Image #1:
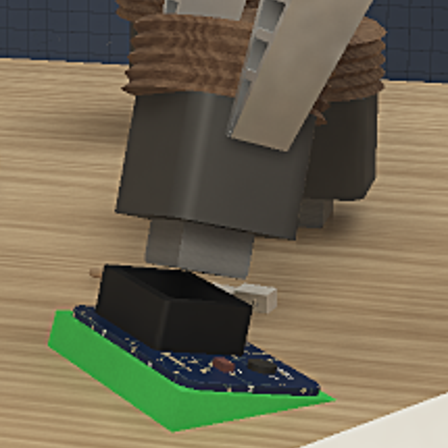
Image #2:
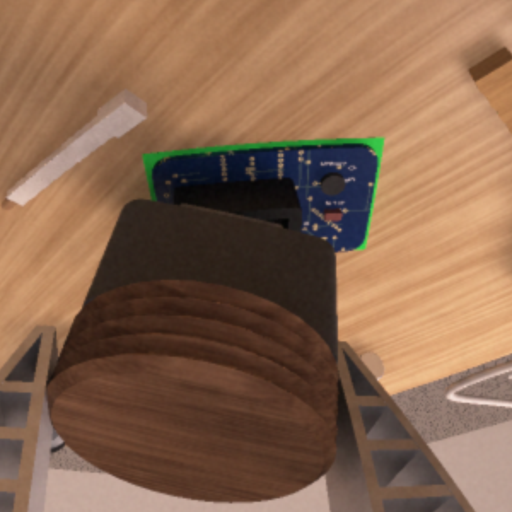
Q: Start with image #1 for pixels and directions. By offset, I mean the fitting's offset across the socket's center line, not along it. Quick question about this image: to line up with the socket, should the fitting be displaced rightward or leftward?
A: It should be displaced leftward.

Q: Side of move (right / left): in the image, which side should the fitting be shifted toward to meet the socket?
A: Left

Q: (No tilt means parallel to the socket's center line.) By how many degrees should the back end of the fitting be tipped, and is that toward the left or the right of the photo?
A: 2°, toward the right.

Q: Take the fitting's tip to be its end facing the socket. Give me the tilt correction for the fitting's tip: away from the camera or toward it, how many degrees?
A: Away from the camera, 12°

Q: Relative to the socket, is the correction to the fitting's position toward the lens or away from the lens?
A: Toward the lens
